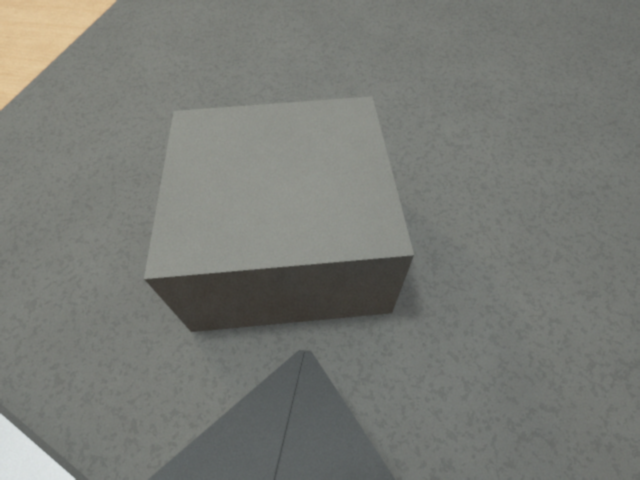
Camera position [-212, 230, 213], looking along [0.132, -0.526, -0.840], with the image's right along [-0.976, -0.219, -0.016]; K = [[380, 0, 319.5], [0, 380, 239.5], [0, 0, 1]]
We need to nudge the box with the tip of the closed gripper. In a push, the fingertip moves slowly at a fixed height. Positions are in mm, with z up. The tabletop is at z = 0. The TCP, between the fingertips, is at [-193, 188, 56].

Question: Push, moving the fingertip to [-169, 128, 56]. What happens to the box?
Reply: It slides along with almost no turn.
